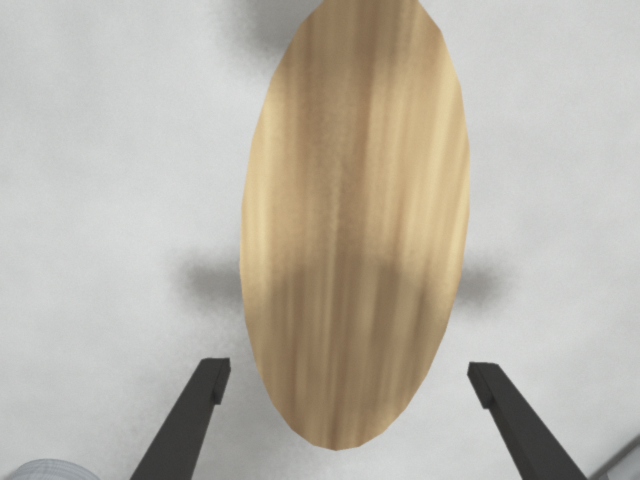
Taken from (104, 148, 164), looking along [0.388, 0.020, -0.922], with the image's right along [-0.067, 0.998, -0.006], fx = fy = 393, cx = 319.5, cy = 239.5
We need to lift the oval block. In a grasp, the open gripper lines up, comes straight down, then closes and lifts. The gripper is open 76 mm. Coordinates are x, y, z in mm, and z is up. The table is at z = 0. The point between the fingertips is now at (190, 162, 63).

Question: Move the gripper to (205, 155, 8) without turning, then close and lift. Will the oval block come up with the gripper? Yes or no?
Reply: No

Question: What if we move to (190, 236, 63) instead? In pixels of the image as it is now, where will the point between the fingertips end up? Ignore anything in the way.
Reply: (575, 379)

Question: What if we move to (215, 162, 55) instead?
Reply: (341, 407)
